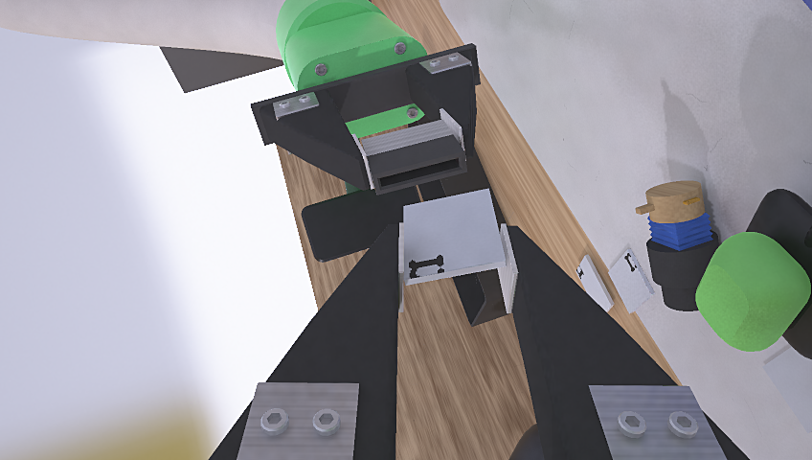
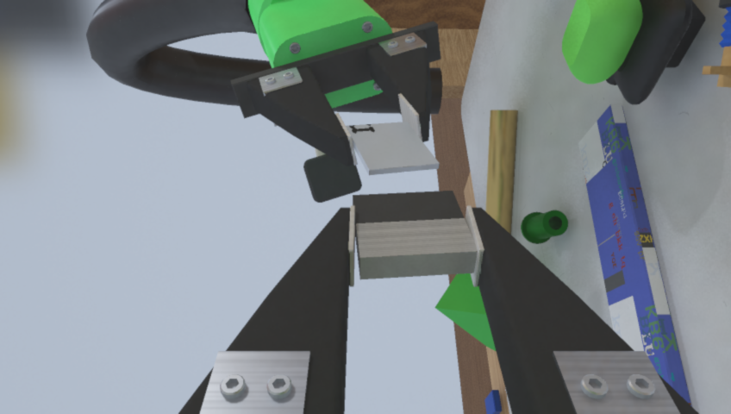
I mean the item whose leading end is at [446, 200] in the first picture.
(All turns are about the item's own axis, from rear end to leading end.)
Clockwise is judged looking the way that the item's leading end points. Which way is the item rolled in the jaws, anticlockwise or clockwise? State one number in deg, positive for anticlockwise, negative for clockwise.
14.6
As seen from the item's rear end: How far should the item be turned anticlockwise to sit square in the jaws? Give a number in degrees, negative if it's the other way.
-14.6
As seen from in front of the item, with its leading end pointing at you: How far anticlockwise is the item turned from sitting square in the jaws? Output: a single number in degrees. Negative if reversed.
-14.6
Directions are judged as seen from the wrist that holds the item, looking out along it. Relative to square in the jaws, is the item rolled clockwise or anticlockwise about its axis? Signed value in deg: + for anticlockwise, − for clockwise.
14.6
